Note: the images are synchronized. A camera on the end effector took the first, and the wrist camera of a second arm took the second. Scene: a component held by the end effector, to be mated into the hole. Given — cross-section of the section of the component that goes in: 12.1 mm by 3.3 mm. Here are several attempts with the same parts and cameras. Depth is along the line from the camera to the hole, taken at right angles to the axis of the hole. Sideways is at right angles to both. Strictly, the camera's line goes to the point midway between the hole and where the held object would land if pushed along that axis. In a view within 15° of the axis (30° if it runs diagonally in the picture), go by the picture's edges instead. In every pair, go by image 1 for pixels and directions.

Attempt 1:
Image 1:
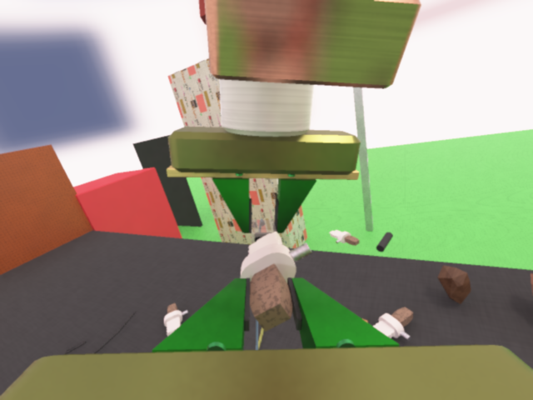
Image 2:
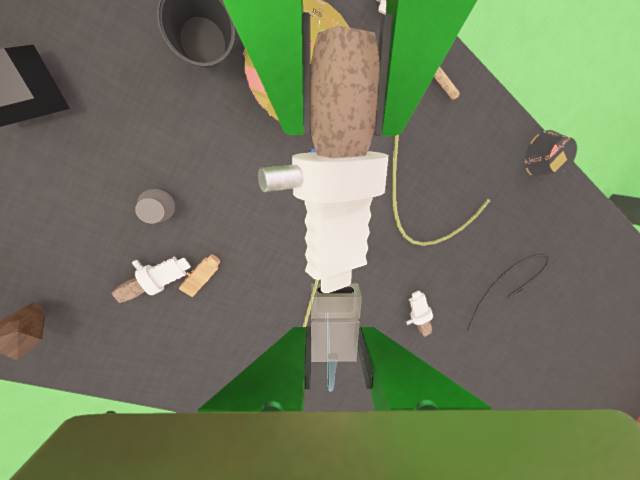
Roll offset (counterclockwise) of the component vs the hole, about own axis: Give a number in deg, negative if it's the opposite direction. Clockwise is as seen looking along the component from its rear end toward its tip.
31

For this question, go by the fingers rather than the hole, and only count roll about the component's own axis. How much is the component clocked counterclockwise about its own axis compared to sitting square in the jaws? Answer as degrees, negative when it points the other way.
31

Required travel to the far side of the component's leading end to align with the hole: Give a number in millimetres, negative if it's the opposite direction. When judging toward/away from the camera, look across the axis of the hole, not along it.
2

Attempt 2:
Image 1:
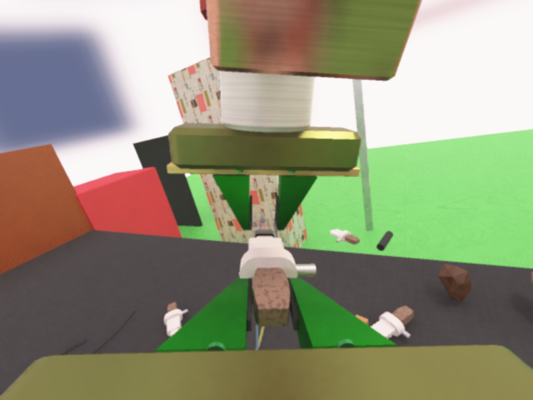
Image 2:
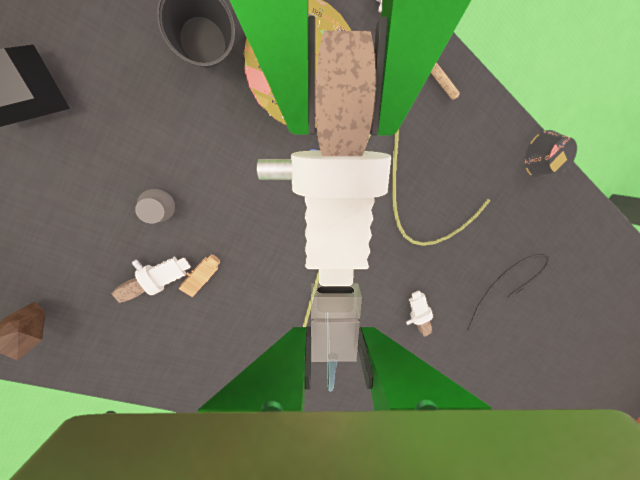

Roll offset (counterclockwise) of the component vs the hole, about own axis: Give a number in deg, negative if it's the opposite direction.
0

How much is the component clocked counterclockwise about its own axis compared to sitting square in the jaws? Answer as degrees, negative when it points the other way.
0

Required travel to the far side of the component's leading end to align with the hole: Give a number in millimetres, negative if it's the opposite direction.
0

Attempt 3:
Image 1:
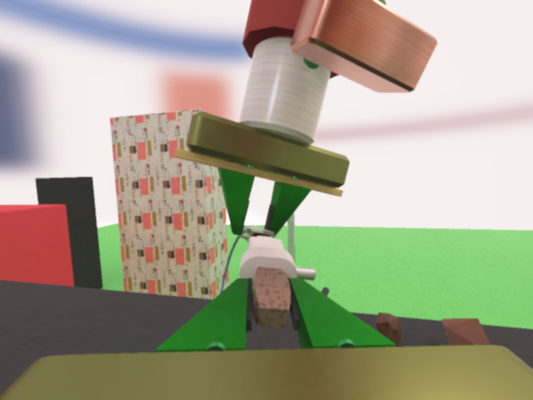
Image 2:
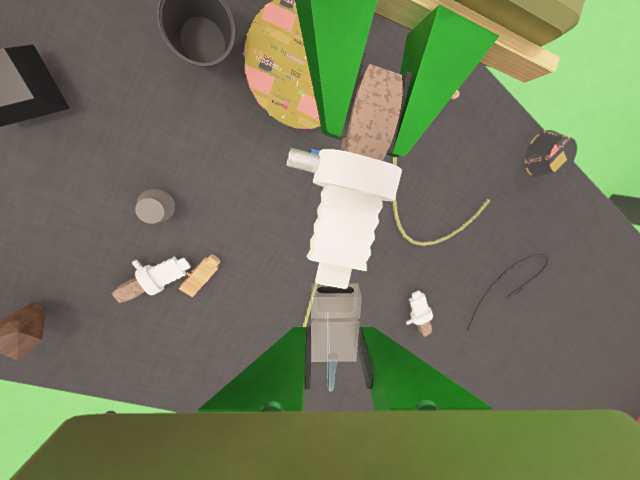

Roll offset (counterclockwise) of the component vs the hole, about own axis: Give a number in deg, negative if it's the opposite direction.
6

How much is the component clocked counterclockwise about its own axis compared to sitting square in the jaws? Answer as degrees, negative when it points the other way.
-6

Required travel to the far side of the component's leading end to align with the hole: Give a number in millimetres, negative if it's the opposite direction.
-2

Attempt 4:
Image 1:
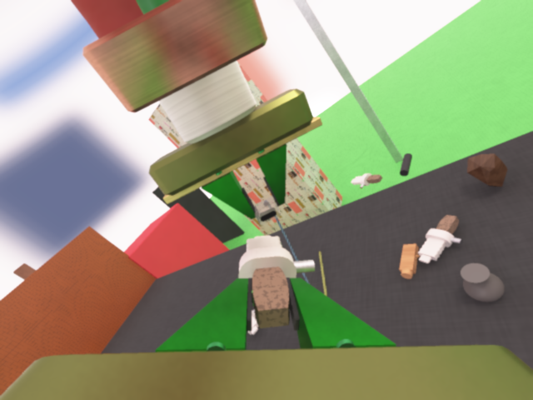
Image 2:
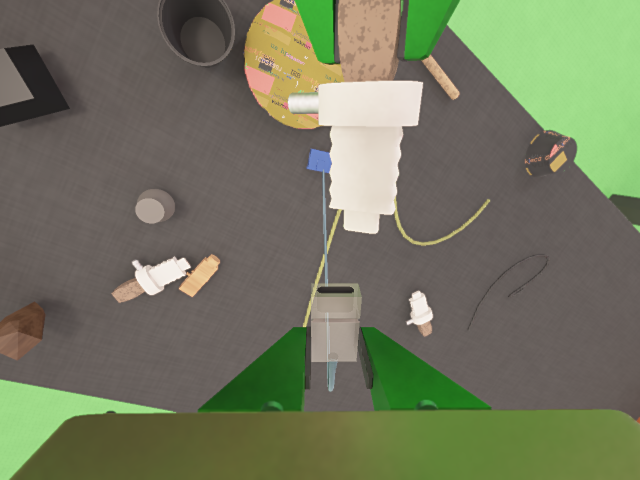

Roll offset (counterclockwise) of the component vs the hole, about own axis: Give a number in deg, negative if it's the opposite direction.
-23

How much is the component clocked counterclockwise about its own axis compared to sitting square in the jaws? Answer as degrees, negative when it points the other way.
5

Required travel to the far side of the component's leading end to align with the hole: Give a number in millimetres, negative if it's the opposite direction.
-7

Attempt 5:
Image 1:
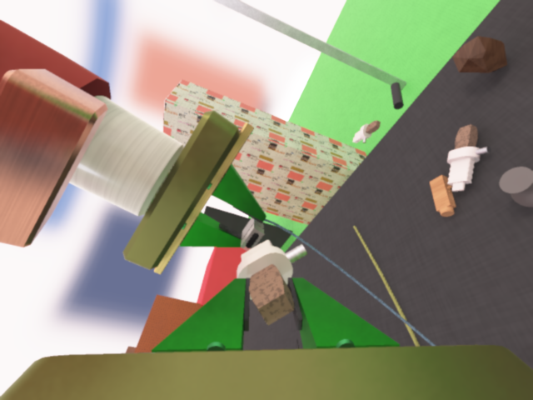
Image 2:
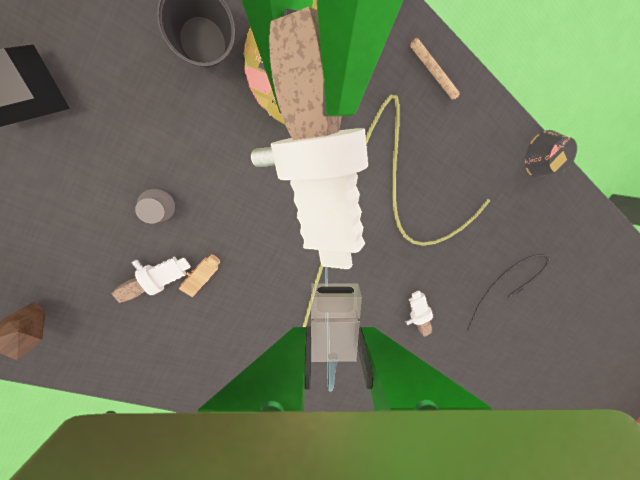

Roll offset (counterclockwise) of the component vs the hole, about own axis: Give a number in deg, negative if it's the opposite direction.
-28

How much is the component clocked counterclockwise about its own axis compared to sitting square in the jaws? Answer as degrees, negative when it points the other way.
29

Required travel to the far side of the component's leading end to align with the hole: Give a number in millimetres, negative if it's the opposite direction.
-2

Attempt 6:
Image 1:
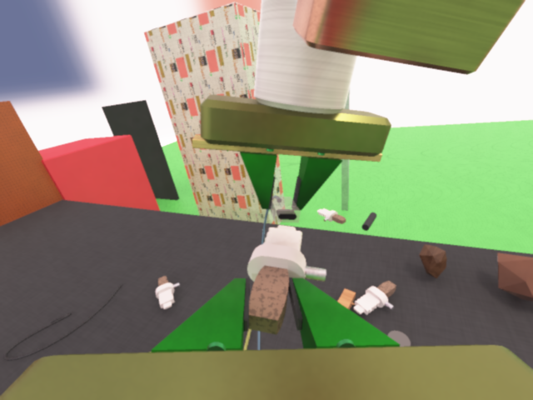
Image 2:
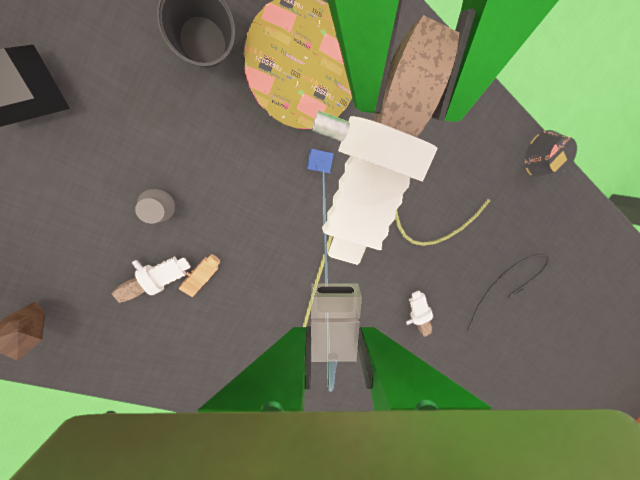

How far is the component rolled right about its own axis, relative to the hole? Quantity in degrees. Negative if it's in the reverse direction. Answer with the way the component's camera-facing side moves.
-4

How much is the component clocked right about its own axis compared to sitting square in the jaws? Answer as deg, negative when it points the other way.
0

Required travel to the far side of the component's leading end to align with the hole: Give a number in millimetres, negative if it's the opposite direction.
-2
